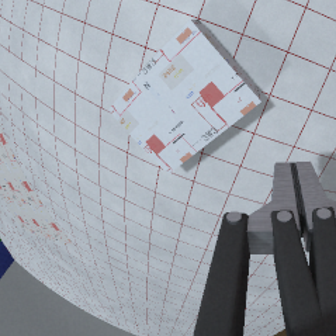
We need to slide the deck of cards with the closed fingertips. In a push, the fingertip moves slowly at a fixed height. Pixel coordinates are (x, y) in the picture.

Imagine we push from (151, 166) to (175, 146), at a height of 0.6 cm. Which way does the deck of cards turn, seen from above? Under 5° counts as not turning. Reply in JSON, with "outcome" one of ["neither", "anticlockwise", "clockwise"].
{"outcome": "anticlockwise"}
